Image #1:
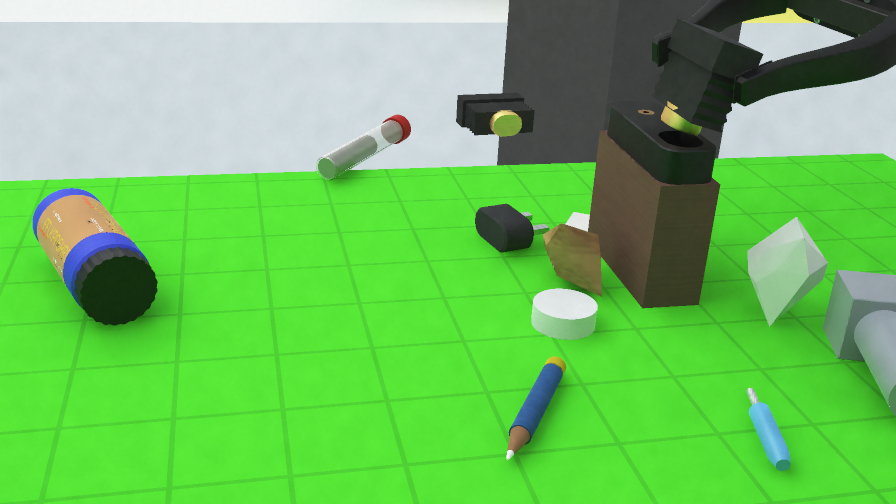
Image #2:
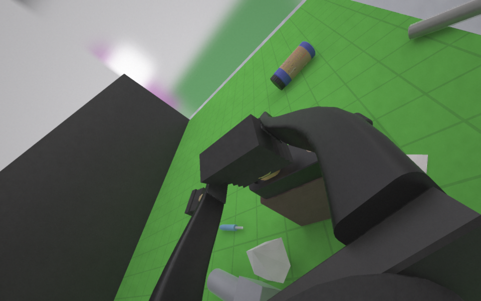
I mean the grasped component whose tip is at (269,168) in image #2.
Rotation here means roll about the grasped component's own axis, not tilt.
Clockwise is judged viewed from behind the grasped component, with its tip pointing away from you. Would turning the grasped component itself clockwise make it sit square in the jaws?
No
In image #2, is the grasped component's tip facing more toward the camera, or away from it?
Away
